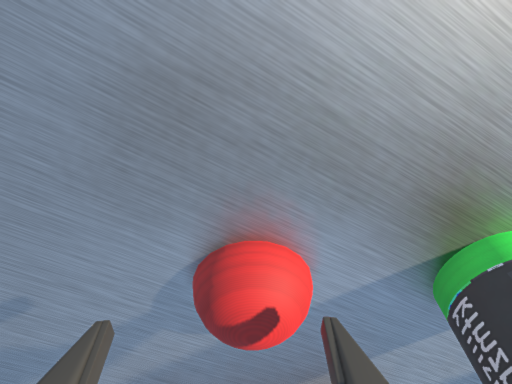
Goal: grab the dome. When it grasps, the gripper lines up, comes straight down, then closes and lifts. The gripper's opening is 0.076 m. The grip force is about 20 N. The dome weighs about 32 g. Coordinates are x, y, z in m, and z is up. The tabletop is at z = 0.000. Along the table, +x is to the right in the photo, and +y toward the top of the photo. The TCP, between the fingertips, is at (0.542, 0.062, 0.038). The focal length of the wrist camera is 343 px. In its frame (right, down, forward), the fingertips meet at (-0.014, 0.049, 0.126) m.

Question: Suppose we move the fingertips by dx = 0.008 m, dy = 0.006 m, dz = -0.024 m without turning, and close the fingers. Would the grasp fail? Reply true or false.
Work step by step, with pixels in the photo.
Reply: Open fingertips: (147, 265) and (330, 263)
Their height above the table: 0.014 m
Way in: clear.
The fingers overlap it by 0.002 m from their tips.
They only catch its edge, so the first finger pushes it aside.
Answer: true

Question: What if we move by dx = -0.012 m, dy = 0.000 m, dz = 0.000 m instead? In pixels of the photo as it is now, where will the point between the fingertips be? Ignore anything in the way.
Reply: (185, 325)

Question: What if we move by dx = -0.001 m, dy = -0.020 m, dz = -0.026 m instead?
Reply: (222, 301)

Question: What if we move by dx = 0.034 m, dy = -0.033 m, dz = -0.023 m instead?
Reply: (295, 323)

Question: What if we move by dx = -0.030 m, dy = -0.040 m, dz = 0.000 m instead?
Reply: (152, 383)

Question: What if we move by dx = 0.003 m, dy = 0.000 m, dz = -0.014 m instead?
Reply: (227, 293)

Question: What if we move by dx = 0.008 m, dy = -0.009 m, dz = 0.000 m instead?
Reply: (239, 338)
